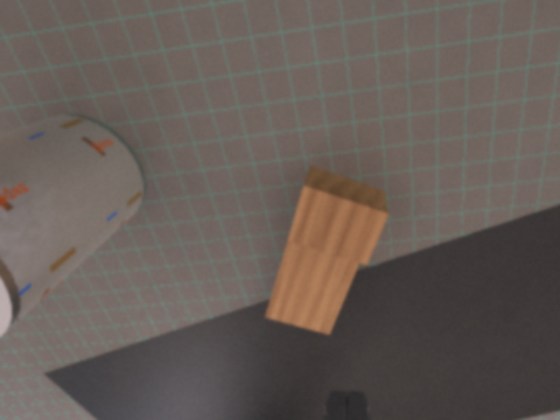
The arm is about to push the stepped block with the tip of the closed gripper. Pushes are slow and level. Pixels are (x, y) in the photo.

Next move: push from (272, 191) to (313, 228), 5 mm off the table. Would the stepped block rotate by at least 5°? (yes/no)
no
